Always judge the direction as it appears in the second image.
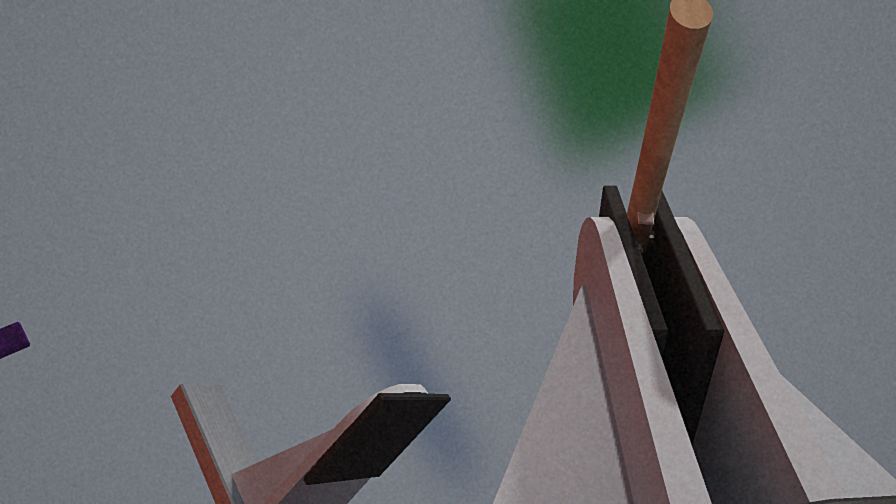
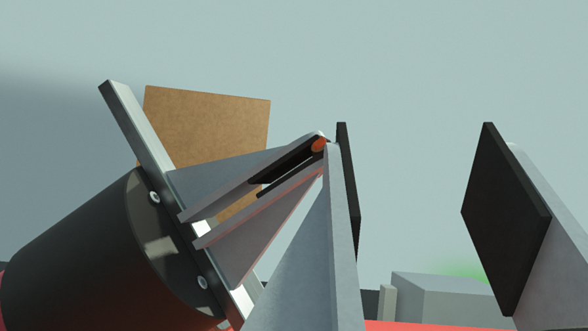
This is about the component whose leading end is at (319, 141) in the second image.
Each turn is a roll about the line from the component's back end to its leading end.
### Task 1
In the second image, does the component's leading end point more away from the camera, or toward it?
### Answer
toward
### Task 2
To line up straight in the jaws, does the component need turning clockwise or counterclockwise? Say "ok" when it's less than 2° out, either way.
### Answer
clockwise
